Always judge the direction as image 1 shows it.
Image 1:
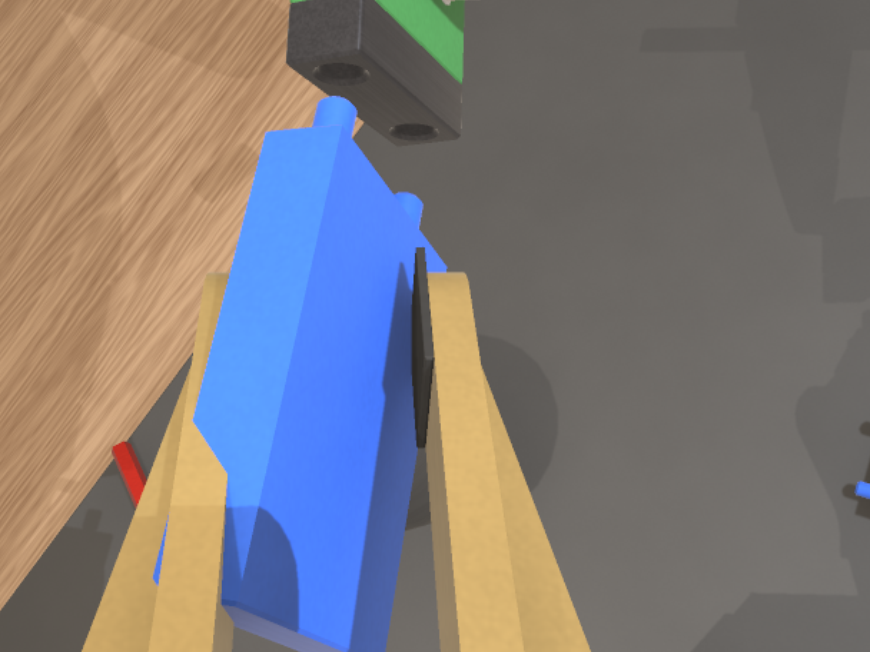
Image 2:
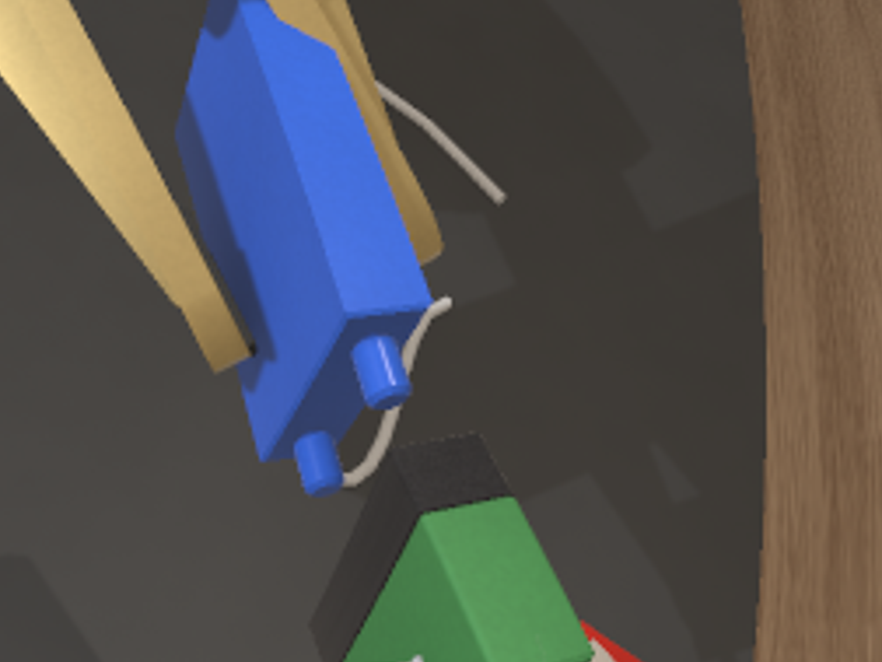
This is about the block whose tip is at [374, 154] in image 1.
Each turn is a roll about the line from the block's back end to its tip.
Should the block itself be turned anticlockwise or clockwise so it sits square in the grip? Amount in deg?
Clockwise, 25°
